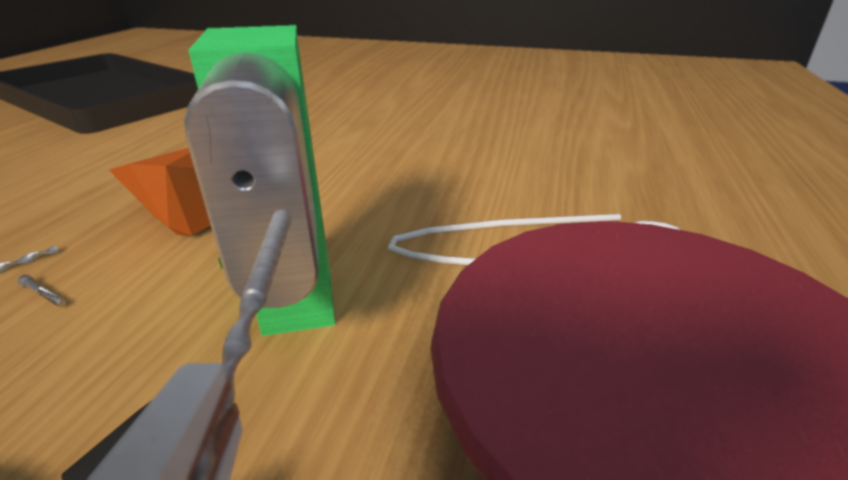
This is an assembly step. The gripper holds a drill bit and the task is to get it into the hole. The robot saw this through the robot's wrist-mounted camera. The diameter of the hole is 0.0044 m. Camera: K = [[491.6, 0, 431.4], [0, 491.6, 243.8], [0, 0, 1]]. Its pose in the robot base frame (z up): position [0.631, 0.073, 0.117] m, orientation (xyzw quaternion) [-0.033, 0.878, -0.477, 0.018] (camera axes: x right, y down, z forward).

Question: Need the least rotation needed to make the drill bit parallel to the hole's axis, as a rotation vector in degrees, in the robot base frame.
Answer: [0, 0, 8]
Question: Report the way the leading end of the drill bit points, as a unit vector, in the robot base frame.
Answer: [0.15, -0.99, 0.00]
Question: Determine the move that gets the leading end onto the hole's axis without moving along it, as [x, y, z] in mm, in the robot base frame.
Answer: [7.5, 2.3, 5.5]
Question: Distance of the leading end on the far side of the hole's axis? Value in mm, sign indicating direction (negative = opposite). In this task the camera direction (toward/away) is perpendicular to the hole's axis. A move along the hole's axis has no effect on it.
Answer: 3
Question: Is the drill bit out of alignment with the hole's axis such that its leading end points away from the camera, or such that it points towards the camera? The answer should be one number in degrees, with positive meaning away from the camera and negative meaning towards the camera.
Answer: -2
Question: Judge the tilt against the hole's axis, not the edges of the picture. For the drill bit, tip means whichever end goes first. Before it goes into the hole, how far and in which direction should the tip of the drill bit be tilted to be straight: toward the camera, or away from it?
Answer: 2° away from the camera
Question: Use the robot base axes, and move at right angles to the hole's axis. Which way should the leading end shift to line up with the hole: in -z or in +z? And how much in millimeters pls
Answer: 5 mm +z
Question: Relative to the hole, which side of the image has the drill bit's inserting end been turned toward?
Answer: Right
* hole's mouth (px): [243, 180]
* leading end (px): [282, 216]
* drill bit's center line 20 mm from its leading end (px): [263, 272]
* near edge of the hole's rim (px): [244, 170]
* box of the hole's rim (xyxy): [232, 170, 253, 189]
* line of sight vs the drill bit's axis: 32°
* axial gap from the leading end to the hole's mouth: 9 mm
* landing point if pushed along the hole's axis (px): [284, 198]
